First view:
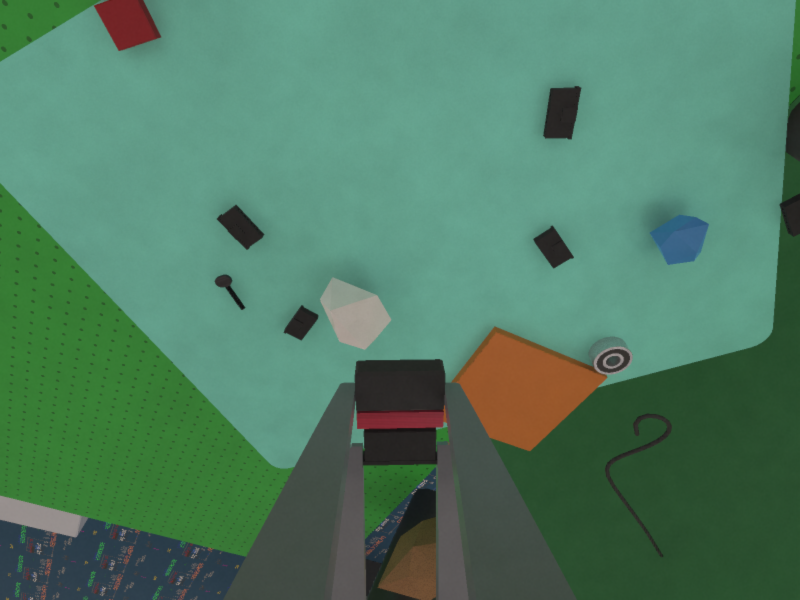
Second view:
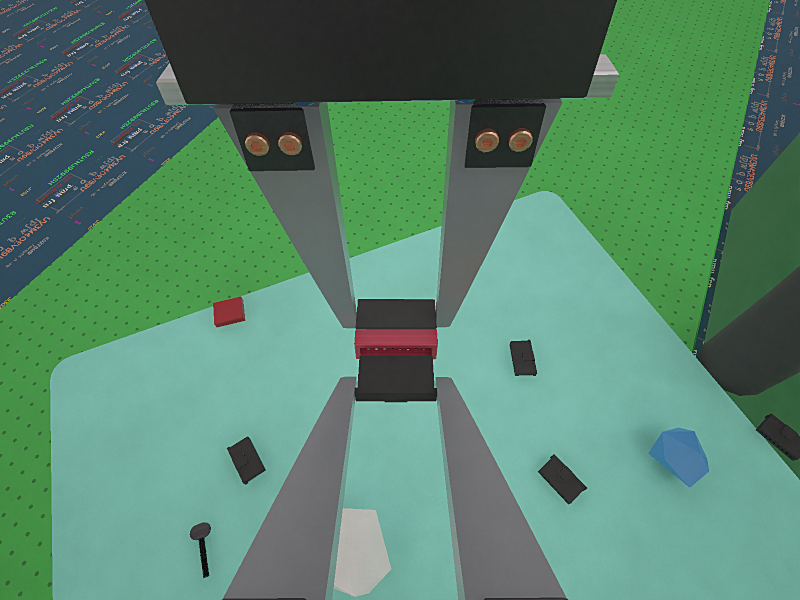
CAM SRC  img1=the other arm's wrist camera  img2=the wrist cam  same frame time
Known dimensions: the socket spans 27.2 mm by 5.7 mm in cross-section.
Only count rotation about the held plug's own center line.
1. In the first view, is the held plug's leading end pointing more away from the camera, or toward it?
toward

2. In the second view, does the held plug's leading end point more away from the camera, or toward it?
away

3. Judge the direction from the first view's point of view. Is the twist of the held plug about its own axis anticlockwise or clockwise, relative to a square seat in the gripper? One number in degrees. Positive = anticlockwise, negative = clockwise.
0
